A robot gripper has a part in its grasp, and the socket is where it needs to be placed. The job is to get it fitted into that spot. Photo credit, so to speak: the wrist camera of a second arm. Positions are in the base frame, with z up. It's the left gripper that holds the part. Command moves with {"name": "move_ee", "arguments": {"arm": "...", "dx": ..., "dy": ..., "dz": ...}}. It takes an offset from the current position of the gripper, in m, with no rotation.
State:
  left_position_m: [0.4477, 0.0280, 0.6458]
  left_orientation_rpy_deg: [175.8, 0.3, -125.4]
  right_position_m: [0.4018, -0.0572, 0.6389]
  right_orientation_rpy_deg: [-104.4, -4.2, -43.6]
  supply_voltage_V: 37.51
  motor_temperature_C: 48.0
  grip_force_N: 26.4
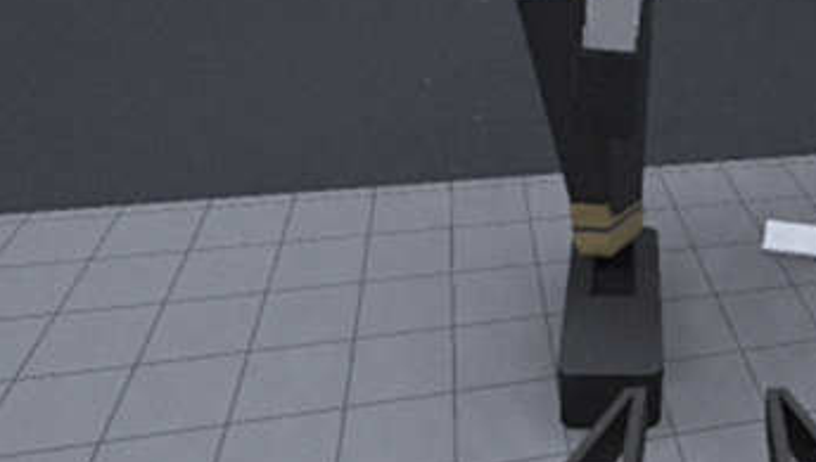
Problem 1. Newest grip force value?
26.4 N
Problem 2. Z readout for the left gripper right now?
0.6458 m
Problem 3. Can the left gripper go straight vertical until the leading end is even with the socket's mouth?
{"name": "move_ee", "arguments": {"arm": "left", "dx": 0.0000, "dy": 0.0000, "dz": -0.0095}}
